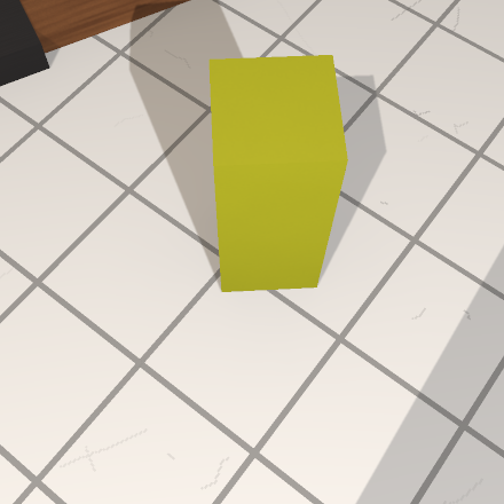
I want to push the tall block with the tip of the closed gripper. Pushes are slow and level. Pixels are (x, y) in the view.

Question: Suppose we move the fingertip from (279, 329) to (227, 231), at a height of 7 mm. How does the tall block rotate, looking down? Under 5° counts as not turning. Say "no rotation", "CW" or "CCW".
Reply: CW

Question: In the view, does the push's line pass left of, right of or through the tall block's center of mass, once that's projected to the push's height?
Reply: Left of it

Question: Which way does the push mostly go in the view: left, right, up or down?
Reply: up
